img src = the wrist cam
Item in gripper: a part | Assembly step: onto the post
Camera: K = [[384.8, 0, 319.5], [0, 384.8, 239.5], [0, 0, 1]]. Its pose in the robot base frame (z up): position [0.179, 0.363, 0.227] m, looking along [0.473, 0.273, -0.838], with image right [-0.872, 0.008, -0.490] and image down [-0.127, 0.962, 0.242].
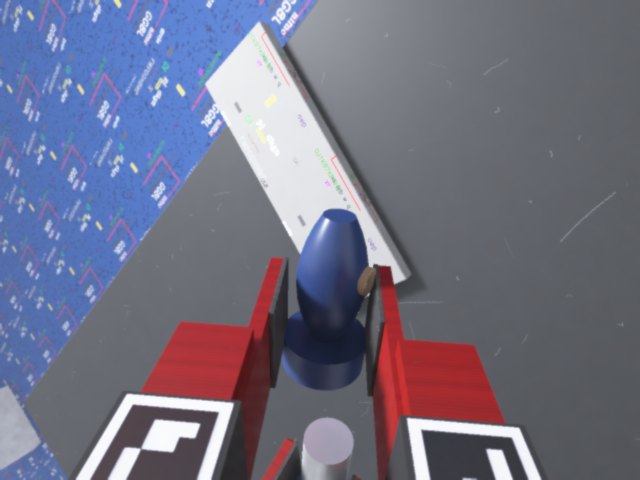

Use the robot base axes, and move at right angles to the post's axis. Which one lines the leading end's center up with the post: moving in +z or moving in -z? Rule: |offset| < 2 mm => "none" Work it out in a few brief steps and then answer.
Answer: Move right ≈ 4.3 mm, along [-0.91, 0.09, -0.41]
Move away from the camera ≈ -3.6 mm, along [0.38, -0.21, -0.90]
z: 4.3 × -0.41 + -3.6 × -0.9 = 1.5 mm
Final answer: none
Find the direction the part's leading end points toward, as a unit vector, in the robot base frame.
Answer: [0.18, 0.97, -0.14]
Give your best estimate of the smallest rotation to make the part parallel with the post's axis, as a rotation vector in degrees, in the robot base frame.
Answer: [-1, 0, 1]
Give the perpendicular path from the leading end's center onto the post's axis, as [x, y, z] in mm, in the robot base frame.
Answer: [-5.3, 1.2, 1.4]
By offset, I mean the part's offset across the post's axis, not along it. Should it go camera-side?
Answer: Yes.
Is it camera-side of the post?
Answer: No.
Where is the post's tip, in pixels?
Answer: (328, 439)
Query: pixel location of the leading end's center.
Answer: (322, 358)
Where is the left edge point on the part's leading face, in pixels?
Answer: (282, 352)
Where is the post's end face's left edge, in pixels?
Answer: (303, 436)
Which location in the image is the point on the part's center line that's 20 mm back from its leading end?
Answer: (329, 299)
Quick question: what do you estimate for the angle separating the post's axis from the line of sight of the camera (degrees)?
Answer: 34°
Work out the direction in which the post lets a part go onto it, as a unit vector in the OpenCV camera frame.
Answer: [-0.07, 0.88, 0.48]
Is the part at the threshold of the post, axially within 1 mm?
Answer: no
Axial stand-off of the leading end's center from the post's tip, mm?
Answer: 29.6 mm
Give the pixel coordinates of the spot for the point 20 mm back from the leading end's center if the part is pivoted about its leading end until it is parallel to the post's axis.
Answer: (327, 300)
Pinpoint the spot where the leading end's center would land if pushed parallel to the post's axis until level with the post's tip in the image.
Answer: (315, 427)
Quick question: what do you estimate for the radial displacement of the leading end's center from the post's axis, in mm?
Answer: 5.6 mm
